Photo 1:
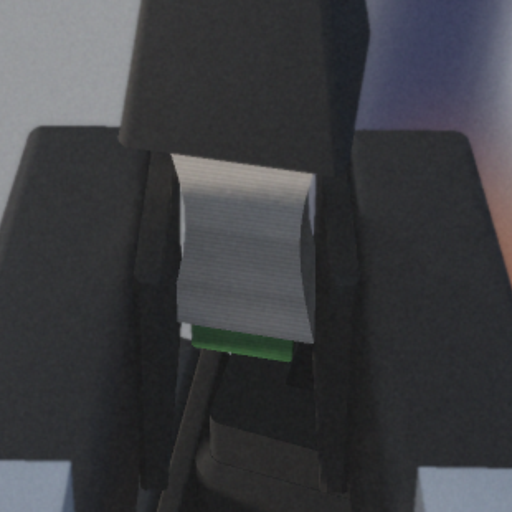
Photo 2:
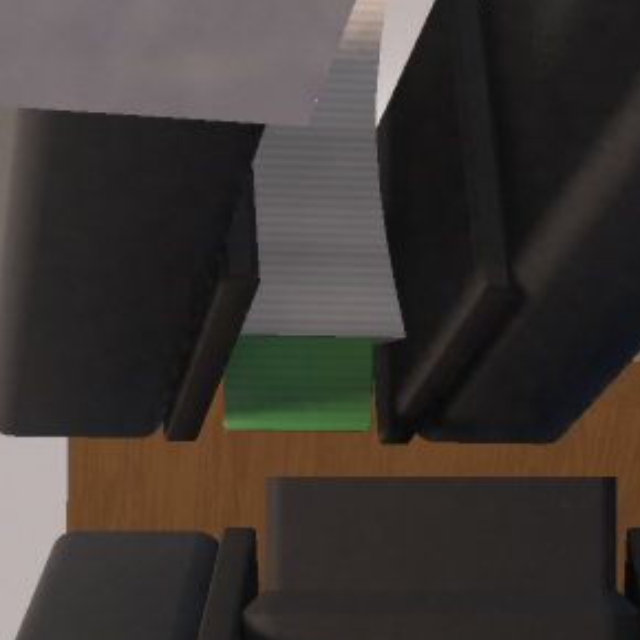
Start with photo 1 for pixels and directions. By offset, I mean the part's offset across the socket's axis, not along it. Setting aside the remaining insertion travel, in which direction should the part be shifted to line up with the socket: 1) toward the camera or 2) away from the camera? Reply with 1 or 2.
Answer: 1
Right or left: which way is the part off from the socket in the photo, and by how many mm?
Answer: Left, 9.5 mm
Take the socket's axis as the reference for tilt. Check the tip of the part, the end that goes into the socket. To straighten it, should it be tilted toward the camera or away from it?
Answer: Toward the camera
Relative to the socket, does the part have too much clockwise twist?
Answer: No.
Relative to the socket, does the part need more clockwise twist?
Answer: Yes.
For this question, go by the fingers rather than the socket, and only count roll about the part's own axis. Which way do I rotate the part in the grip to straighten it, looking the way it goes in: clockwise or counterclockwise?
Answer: counterclockwise
